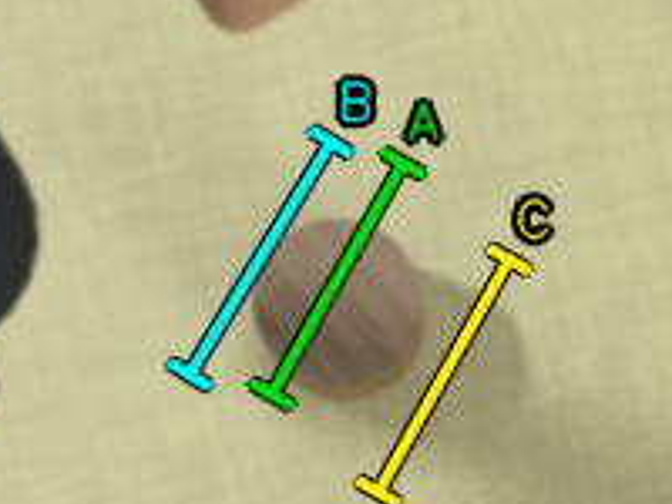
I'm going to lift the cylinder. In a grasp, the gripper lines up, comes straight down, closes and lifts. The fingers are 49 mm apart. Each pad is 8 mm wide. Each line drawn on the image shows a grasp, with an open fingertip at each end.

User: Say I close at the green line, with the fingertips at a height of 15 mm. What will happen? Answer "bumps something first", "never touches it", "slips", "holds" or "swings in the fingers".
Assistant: holds
